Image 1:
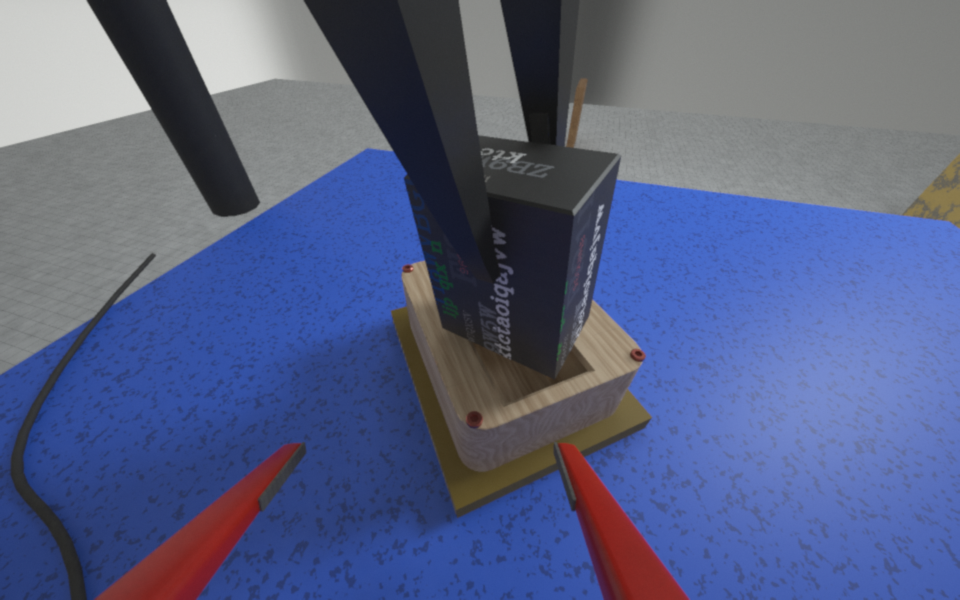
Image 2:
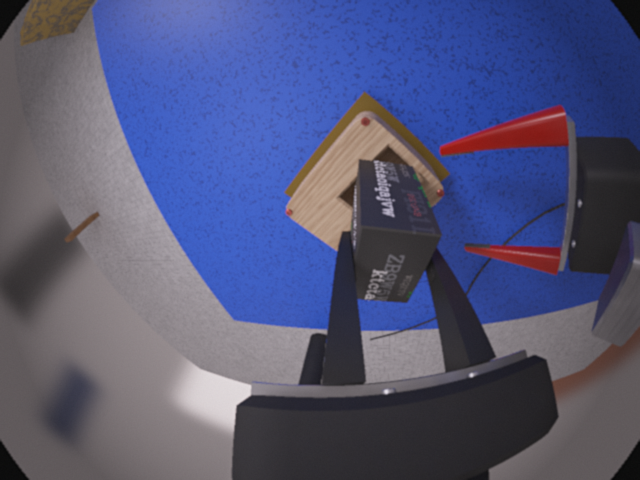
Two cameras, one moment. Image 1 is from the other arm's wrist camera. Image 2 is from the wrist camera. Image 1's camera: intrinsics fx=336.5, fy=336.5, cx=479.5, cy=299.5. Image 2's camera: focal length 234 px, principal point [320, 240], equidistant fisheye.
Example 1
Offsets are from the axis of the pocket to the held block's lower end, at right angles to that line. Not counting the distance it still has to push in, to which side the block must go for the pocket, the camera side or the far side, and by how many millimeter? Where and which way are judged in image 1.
To the camera side, 2.2 mm.
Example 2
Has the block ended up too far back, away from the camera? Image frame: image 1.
Yes
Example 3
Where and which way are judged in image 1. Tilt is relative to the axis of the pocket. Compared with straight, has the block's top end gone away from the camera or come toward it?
Toward
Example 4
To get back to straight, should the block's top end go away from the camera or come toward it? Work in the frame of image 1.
Away
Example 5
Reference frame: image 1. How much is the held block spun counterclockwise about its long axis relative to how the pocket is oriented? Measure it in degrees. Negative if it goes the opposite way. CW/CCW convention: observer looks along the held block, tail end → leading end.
34
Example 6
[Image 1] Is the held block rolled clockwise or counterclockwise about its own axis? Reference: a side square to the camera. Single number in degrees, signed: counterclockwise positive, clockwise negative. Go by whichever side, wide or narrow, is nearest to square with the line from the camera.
-30
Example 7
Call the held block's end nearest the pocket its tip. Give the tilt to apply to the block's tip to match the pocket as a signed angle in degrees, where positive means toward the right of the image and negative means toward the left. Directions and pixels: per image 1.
-5°
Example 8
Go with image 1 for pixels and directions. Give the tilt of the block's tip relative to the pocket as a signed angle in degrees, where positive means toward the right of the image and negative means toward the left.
+5°
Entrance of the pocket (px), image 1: [516, 335]
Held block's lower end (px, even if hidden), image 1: [515, 323]
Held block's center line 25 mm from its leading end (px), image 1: [514, 285]
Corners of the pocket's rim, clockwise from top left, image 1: [455, 307], [524, 287], [589, 368], [505, 401]
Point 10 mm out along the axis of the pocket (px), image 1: [518, 321]
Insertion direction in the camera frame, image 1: [-0.01, 0.74, 0.68]
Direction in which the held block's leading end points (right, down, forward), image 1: [0.09, 0.71, 0.70]
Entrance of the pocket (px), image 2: [381, 190]
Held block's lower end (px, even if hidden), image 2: [379, 195]
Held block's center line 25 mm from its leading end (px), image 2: [382, 214]
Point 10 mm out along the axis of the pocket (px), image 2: [382, 195]
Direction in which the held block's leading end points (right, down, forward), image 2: [0.13, -0.67, 0.73]
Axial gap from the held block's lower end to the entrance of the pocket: 6.0 mm
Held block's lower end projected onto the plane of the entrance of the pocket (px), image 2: [379, 192]
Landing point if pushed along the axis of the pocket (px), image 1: [514, 331]
